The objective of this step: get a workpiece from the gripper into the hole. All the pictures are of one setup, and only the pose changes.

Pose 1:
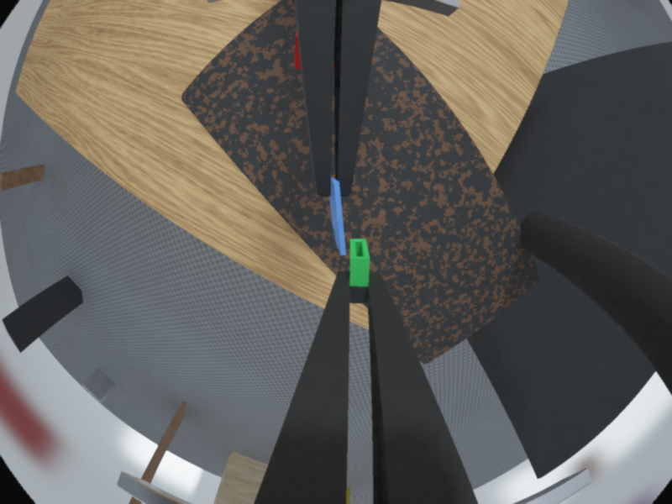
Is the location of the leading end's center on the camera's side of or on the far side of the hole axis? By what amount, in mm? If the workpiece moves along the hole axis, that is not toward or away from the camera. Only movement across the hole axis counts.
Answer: 4.1 mm to the camera's side

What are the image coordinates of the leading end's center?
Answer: (339, 245)

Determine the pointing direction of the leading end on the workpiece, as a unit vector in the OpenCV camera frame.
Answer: [0.09, 0.93, 0.36]

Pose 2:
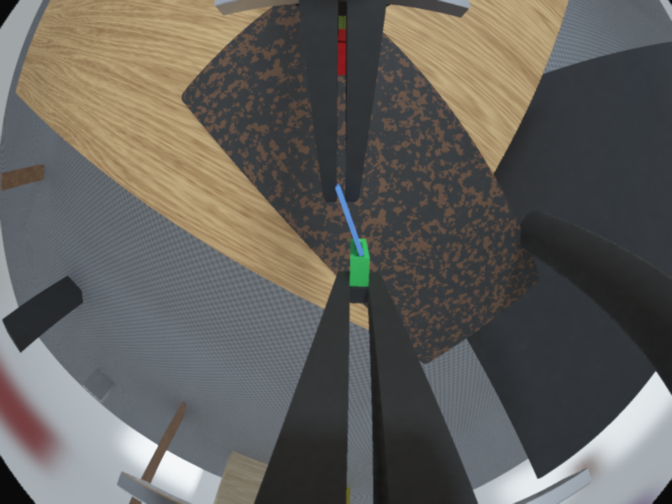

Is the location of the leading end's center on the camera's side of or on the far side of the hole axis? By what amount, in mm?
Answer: 2.1 mm to the camera's side

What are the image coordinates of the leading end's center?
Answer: (359, 247)

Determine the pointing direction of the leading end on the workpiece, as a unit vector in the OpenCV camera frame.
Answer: [0.33, 0.90, 0.28]

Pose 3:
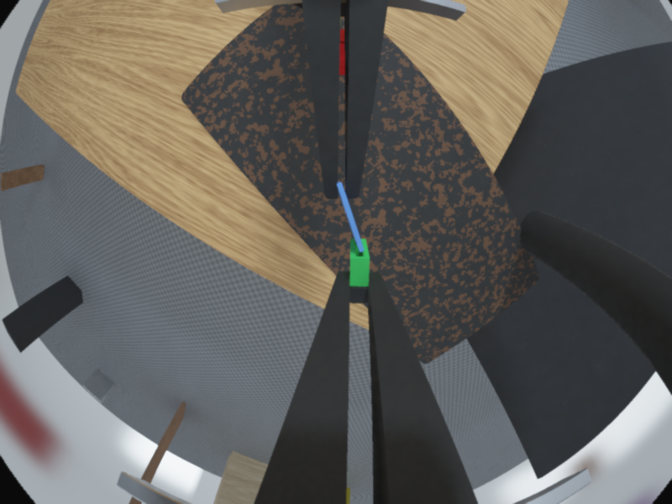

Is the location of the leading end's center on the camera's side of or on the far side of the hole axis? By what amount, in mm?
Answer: 0.2 mm to the far side

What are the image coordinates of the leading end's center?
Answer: (359, 244)

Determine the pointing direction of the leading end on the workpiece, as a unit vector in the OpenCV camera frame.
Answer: [0.32, 0.91, 0.27]

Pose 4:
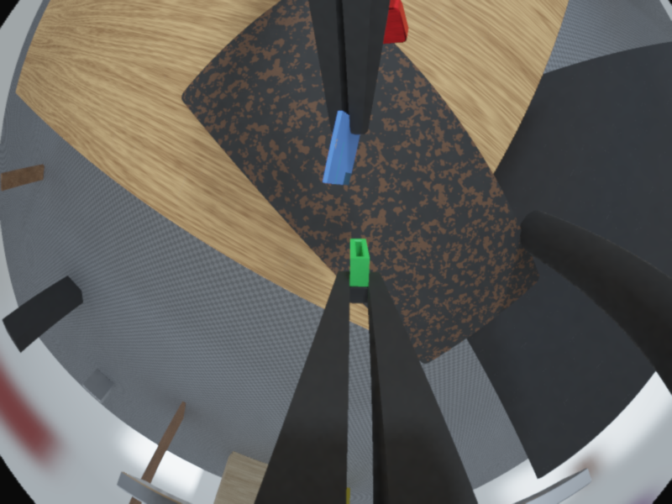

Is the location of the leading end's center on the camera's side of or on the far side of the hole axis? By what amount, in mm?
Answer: 0.8 mm to the camera's side

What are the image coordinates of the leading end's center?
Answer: (336, 184)

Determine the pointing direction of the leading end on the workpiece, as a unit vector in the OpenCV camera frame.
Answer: [-0.21, 0.94, 0.27]

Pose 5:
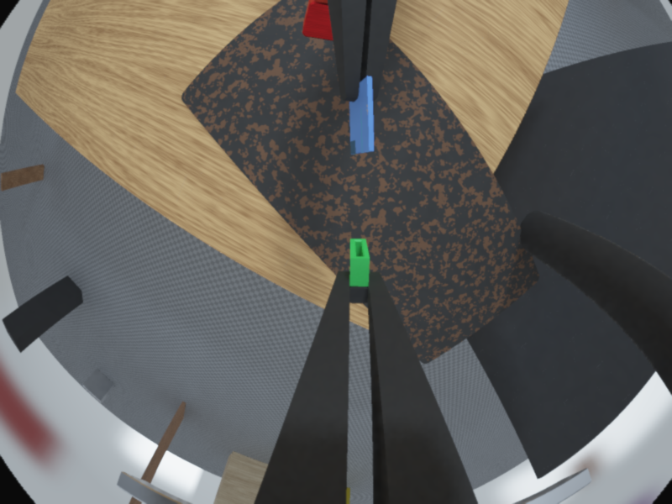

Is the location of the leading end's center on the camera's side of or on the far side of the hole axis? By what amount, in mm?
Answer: 6.0 mm to the camera's side

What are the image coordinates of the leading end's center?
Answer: (361, 152)

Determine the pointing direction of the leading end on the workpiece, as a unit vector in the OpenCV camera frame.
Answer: [0.02, 0.96, 0.29]

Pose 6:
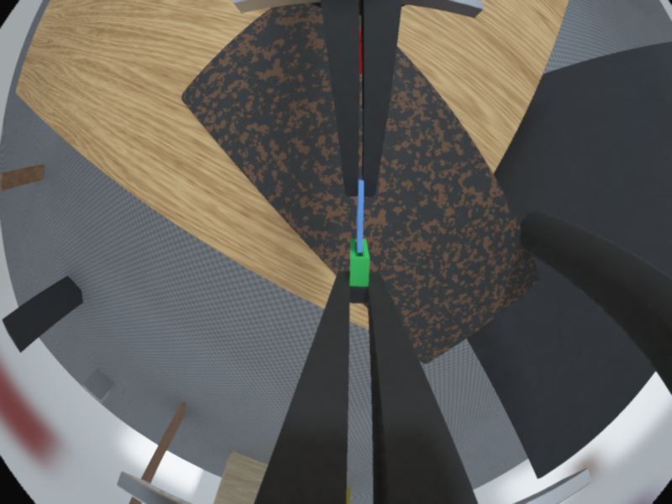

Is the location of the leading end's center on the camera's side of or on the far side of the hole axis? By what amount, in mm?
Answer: 0.0 mm

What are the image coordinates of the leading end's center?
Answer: (359, 244)

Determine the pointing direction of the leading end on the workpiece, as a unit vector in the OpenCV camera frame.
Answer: [-0.01, 0.96, 0.29]

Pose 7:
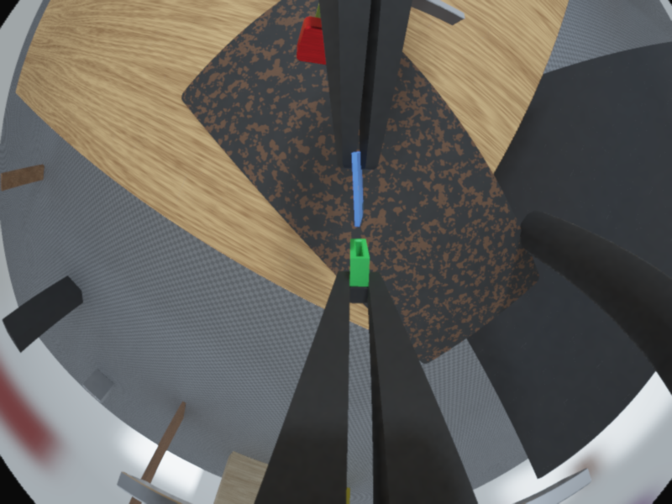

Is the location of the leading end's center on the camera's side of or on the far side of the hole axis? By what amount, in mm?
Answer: 0.0 mm

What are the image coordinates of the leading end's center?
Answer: (359, 219)

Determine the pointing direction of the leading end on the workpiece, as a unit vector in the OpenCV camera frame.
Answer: [0.05, 0.93, 0.36]

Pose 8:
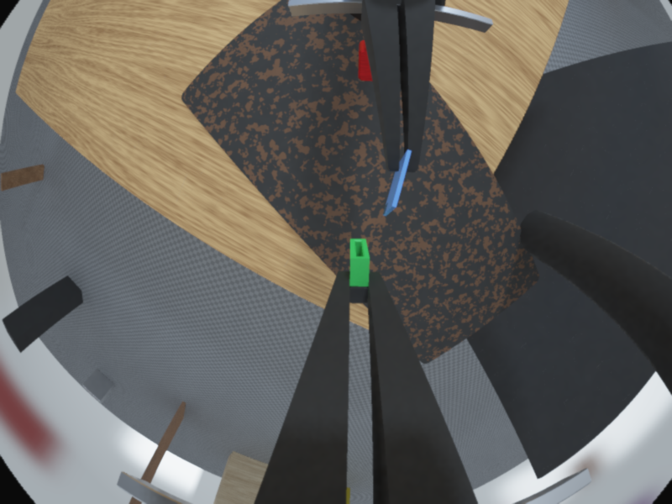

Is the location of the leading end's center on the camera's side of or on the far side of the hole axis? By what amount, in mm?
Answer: 11.6 mm to the far side

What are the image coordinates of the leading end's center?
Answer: (388, 211)

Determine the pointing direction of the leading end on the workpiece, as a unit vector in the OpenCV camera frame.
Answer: [-0.30, 0.95, -0.08]
